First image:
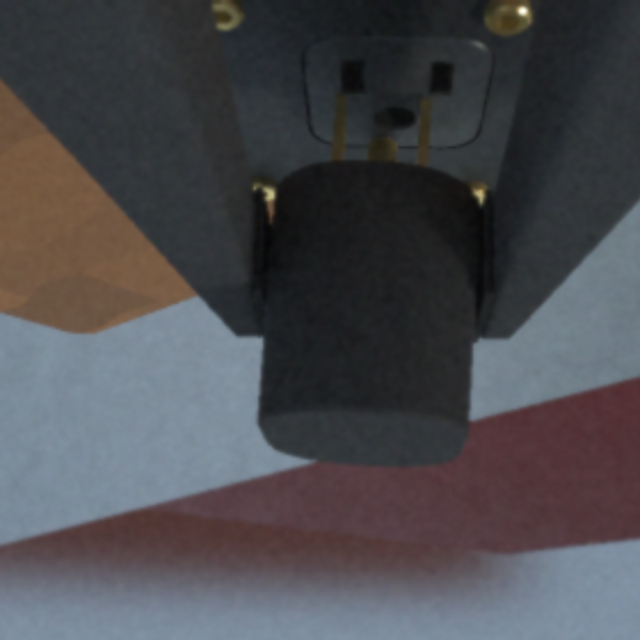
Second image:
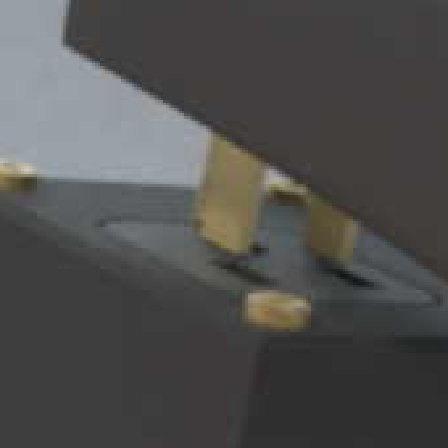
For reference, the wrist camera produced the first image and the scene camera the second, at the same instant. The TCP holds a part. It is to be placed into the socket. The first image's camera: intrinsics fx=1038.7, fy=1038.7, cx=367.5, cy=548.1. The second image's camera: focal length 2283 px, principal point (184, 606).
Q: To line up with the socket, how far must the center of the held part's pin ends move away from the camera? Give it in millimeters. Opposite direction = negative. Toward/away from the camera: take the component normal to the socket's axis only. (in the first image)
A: -7
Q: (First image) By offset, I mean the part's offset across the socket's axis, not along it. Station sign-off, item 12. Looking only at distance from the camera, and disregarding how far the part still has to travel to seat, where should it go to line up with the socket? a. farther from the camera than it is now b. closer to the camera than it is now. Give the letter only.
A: b
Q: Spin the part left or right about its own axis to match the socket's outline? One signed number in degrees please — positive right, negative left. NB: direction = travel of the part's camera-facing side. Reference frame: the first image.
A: 0
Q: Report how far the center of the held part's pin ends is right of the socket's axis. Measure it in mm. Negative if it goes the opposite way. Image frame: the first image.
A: -2
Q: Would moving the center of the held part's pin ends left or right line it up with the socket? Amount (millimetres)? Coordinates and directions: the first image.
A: 2 mm right
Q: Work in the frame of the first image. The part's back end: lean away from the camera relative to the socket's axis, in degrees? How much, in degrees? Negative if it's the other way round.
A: 1
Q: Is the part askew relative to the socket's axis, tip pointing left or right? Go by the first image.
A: Right
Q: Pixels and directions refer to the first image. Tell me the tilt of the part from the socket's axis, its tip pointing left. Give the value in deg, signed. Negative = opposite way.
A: -2
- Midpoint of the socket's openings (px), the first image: (396, 97)
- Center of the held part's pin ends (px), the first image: (383, 123)
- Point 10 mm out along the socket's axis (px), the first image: (394, 161)
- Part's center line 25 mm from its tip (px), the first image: (373, 277)
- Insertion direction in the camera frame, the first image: [0.02, -0.99, 0.12]
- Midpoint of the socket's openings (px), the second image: (268, 261)
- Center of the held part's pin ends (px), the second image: (246, 240)
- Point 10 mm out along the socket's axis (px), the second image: (287, 161)
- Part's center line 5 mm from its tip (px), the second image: (257, 192)
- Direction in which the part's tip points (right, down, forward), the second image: [-0.20, 0.93, 0.31]
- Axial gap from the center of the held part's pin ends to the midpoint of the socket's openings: 0 mm
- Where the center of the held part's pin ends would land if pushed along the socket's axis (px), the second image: (245, 244)
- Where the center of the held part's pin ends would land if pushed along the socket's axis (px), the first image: (383, 121)
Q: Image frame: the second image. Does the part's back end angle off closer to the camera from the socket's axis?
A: No
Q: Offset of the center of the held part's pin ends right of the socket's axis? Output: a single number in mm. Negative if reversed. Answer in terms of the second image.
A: -3
